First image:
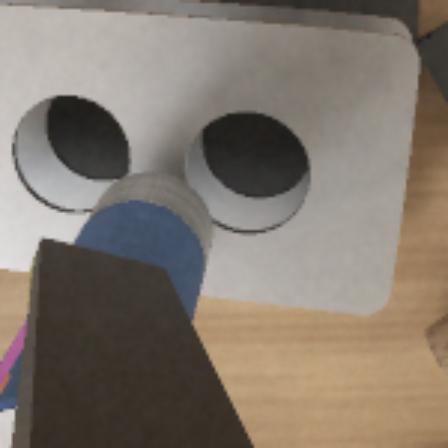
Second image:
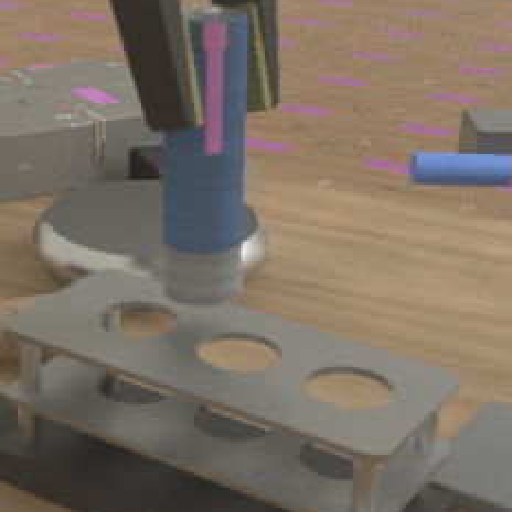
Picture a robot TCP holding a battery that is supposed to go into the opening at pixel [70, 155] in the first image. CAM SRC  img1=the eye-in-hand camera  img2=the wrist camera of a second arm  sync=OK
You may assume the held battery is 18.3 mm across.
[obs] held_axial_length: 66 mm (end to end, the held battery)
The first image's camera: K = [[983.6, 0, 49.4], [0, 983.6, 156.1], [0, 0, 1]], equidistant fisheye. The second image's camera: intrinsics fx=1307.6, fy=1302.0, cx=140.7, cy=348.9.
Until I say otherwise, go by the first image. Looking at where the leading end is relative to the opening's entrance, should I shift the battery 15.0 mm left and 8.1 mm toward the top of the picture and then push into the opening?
Not yet. Tilt the battery's rear end 3.1 degrees left, pivoting on its leading end. Then make that move, and guide it straight in.
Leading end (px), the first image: (152, 229)
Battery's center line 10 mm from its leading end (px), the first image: (141, 255)
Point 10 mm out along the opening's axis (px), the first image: (51, 173)
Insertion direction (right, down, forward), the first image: [0.29, -0.27, 0.92]
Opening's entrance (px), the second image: (238, 351)
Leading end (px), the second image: (201, 292)
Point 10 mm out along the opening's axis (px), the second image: (241, 311)
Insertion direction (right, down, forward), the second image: [-0.03, 0.89, 0.46]
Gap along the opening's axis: 7.7 mm
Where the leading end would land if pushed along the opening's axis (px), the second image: (200, 321)
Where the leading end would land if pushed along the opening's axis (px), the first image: (162, 212)

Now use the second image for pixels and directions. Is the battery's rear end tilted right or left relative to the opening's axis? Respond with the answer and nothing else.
Left

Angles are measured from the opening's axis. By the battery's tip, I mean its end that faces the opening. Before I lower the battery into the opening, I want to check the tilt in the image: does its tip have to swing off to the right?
No
